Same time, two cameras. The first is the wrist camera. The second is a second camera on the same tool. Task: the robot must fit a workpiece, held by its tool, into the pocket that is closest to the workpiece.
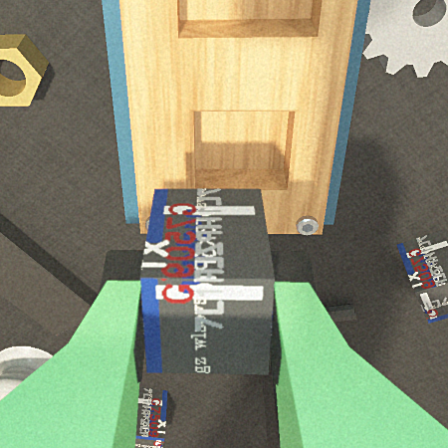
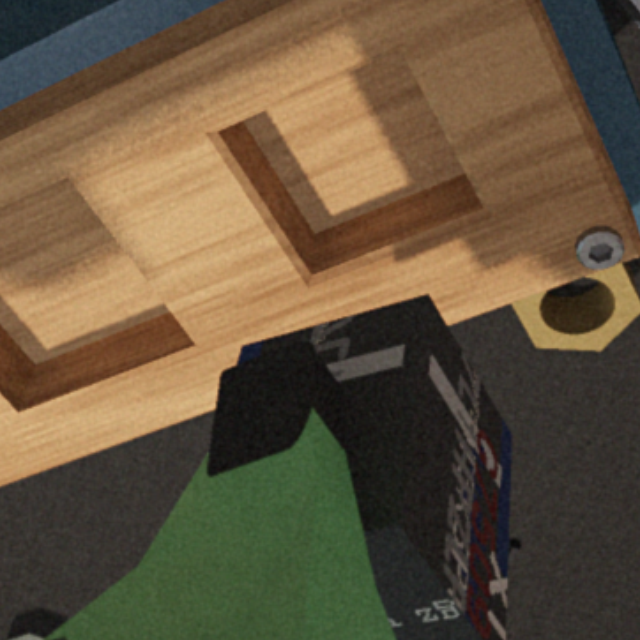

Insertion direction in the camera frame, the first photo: [0.03, -0.57, 0.82]
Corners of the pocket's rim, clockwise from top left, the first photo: [193, 113], [295, 113], [287, 192], [194, 192]
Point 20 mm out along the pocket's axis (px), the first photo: [246, 200]
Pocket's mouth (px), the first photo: [242, 154]

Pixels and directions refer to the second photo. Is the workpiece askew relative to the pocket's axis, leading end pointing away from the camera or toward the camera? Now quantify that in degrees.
Toward, 3.6°
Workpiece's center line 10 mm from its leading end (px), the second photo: [368, 454]
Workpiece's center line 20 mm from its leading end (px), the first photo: [207, 289]
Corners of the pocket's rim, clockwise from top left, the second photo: [216, 136], [400, 53], [484, 212], [311, 280]
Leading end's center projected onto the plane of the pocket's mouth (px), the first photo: [207, 152]
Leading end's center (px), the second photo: [378, 389]
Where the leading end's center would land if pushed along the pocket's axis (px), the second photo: [378, 230]
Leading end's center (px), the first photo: [207, 232]
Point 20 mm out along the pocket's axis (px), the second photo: [349, 261]
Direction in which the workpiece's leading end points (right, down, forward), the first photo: [0.04, -0.45, 0.89]

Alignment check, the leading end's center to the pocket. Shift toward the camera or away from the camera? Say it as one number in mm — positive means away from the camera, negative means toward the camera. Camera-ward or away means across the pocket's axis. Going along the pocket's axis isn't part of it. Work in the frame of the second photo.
-9.5

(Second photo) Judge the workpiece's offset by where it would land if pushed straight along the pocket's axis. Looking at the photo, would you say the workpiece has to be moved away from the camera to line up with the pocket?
No
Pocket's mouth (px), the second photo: [352, 175]
